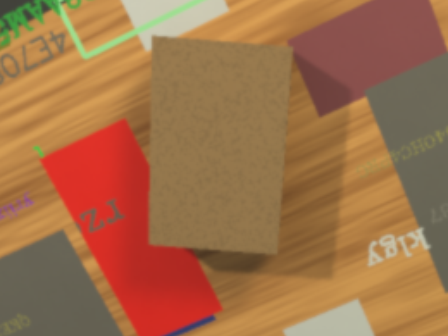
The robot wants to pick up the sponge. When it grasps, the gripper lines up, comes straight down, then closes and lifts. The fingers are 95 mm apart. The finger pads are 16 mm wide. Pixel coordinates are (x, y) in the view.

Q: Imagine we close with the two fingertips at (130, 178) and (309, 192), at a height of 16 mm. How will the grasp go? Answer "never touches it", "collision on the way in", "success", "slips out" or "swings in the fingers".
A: success
